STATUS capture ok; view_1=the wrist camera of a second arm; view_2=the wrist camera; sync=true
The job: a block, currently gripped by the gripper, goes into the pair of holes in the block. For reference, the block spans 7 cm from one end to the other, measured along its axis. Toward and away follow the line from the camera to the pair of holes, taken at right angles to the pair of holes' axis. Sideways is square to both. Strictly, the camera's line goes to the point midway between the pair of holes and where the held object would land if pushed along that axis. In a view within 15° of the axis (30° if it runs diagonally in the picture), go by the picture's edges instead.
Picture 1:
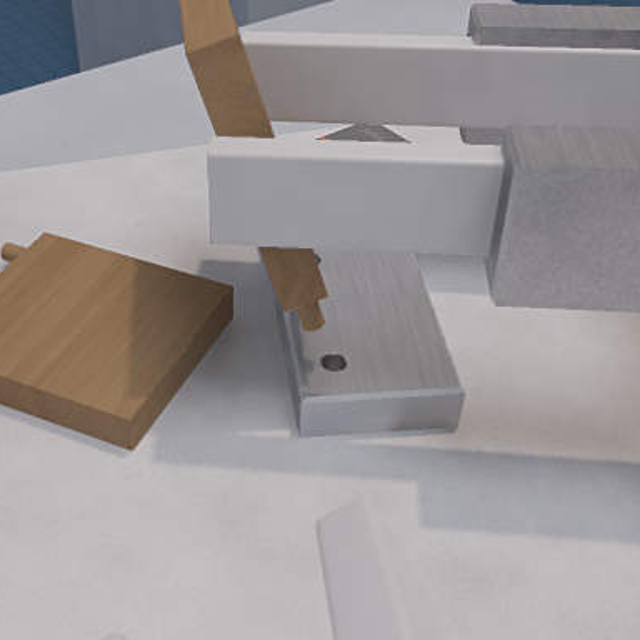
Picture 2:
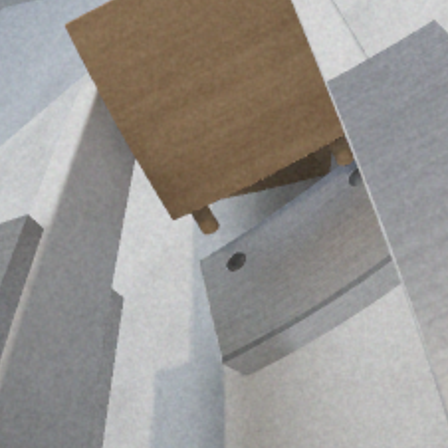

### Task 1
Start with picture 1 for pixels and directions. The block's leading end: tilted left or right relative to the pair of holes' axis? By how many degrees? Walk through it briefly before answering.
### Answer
Leading end at (303, 286)
50 mm back along its center line: (236, 100)
If it were straight, that would be at (313, 101)
The difference has a component of 77.9 px left
At about 4.5 px/mm, that's 77.9 / 4.5 = 17.3 mm
Its back end leans asin(17.3 / 50) = 20° that way, so its leading end points right
Answer: Right, 20°
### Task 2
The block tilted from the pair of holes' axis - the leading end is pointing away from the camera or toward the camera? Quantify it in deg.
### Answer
Toward, 7°
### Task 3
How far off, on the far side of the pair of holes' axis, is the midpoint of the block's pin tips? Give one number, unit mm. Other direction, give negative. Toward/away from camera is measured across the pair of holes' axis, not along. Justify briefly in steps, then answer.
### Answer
Picture 1: leading end at (303, 286), pair of holes at (320, 307)
Picture 2: leading end at (280, 198), pair of holes at (296, 221)
Let g be the gap along the axis, d the offset away from picture 1's camera, and s the offset to the right in picture 1
s ≈ -4.8 mm
In picture 1 it looks 5.2 mm out along the axis: 0.78 g + 0.62 d + 0.01 s = 5.2
In picture 2 it looks 1.6 mm across the axis (right is positive): 0.91 d - 0.42 s = 1.6
Solving: g = 7.1 mm, d = -0.5 mm
Answer: -0.5
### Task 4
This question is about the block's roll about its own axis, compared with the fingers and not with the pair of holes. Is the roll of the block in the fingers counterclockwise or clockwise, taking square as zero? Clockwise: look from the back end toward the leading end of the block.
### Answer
Counterclockwise
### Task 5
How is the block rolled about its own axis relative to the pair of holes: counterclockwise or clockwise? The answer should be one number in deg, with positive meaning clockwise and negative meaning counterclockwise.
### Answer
-1
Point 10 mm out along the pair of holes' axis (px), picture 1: (322, 276)
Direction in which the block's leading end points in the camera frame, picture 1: [0.33, 0.77, 0.55]
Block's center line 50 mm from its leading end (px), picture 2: (195, 44)
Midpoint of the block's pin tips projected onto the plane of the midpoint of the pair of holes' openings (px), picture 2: (292, 210)
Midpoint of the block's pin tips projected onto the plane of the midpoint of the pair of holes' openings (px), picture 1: (302, 307)
